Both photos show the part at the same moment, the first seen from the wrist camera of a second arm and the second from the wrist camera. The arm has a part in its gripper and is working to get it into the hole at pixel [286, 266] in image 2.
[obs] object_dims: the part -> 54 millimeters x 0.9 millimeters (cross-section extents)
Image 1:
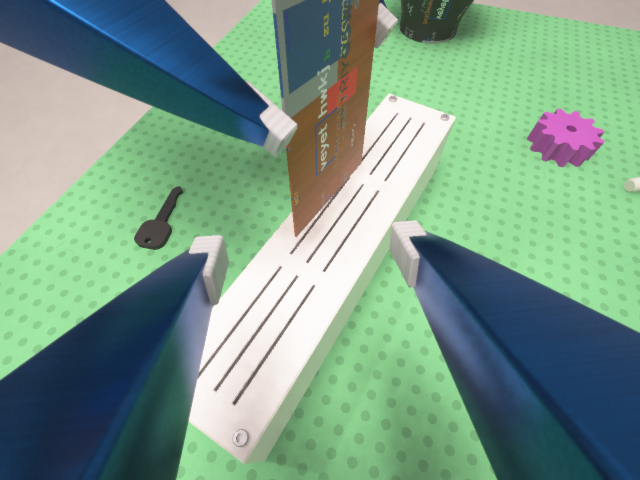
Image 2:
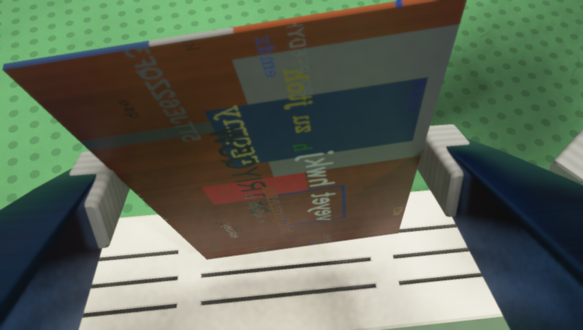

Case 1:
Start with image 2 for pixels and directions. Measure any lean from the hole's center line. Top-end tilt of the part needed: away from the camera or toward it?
The top end needs tilting 5° away from the camera.
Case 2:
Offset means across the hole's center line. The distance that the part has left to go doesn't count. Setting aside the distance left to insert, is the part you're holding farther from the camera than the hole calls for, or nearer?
Nearer
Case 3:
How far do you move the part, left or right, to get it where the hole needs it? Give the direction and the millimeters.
4 mm left
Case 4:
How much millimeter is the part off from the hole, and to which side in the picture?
4 mm to the right
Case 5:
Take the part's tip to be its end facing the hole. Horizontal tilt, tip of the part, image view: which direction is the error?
Right
